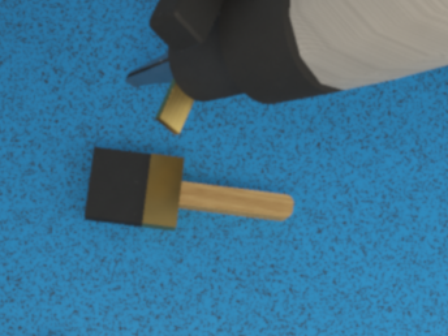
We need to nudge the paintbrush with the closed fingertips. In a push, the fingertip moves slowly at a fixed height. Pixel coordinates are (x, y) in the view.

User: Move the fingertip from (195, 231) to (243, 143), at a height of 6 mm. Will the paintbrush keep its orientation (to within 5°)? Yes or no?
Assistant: No
